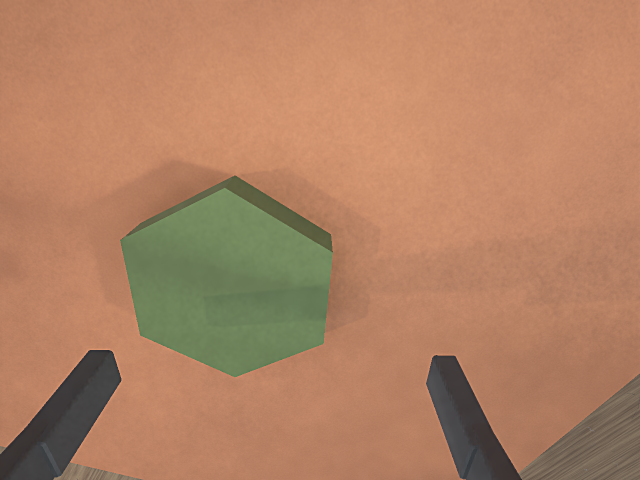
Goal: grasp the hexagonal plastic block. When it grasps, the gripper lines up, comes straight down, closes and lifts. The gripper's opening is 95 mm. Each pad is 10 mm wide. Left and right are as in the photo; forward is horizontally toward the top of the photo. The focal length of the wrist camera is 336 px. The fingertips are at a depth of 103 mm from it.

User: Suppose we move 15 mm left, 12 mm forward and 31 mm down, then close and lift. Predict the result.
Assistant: It's held firmly, and lifts cleanly.

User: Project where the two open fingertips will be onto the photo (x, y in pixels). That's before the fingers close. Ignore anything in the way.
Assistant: [111, 277] and [367, 282]

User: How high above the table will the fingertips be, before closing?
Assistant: 6 mm
